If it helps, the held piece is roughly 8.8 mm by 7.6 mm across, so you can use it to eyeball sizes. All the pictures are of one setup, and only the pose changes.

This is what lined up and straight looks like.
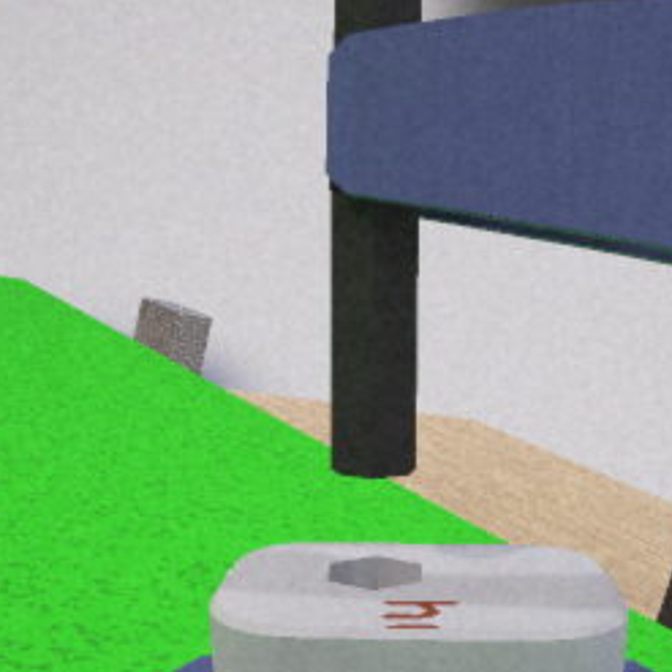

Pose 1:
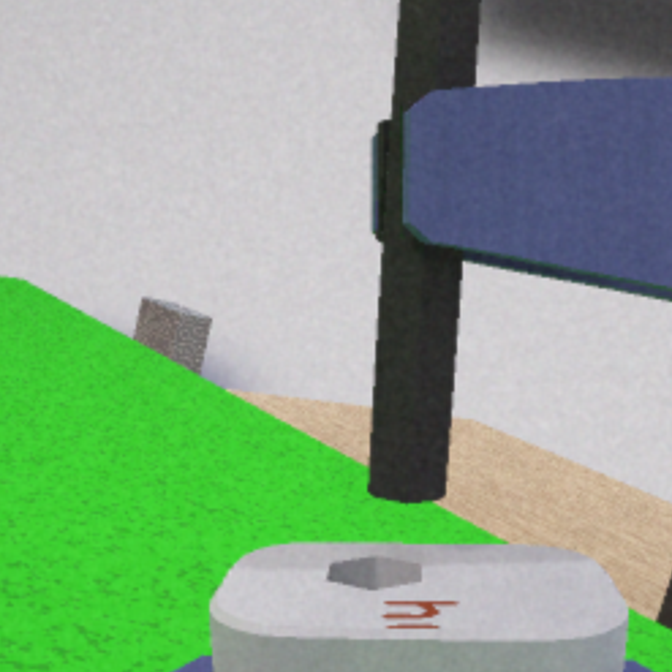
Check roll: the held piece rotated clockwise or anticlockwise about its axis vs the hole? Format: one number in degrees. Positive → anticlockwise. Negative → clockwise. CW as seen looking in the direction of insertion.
+3

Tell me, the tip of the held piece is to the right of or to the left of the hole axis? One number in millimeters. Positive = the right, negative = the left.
+3

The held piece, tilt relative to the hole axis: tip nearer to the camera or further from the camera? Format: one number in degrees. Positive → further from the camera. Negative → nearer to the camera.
+1
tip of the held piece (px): [405, 494]
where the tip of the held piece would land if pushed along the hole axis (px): [405, 552]

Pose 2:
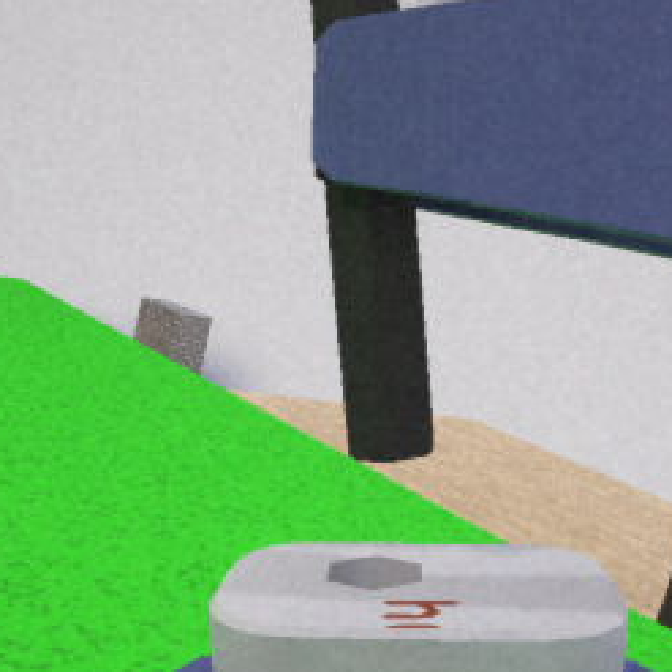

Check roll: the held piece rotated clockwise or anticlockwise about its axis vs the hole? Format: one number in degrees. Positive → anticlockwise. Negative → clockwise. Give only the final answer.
-1

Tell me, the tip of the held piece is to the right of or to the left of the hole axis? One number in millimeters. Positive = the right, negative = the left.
+2

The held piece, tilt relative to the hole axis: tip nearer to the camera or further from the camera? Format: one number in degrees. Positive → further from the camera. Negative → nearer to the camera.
0
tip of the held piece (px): [393, 454]
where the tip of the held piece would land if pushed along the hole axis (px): [392, 572]
